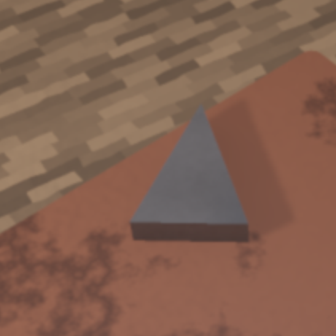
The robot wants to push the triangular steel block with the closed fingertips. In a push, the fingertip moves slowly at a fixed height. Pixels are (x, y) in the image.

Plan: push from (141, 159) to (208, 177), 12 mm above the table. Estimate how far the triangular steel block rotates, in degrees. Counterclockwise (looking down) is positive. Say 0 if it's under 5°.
-29
